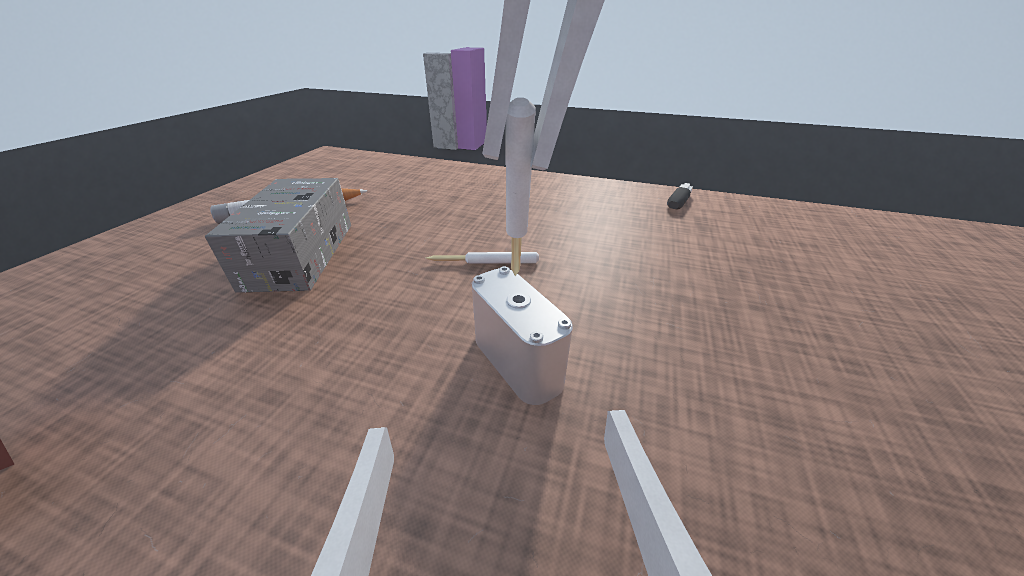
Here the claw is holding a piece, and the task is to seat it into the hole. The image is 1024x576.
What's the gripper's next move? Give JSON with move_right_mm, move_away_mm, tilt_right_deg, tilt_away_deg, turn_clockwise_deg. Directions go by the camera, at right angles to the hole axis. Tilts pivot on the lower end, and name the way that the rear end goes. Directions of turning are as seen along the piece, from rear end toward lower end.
{"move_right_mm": 1.8, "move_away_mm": -2.5, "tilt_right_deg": -1, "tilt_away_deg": 21, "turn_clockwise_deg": 0}
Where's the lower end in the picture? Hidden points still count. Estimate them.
(515, 275)
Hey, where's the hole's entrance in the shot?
(518, 299)
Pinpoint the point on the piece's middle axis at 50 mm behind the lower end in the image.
(517, 197)
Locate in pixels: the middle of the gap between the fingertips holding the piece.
(514, 155)
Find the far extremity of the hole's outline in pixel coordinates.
(518, 295)
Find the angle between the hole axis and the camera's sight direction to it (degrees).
52°
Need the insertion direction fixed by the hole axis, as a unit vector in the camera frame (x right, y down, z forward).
[-0.01, 0.80, 0.60]
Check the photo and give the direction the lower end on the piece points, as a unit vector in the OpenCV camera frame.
[-0.01, 0.54, 0.84]
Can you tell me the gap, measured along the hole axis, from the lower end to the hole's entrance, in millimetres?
12.1 mm
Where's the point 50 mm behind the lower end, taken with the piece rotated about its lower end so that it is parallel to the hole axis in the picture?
(516, 171)
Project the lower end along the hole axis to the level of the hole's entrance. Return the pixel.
(515, 295)
